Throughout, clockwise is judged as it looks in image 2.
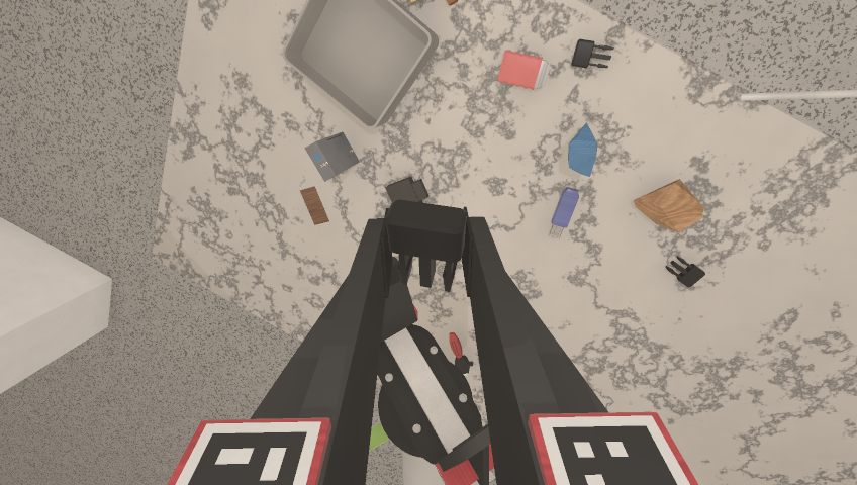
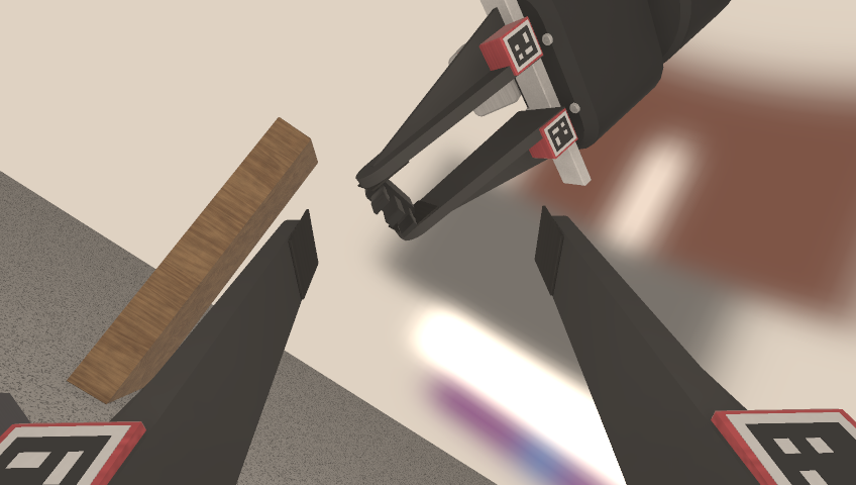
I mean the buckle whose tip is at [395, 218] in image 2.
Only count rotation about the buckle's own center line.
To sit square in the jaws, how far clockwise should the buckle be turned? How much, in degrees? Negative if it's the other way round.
13
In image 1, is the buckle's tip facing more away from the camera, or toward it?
Away
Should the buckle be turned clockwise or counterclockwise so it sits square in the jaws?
Clockwise
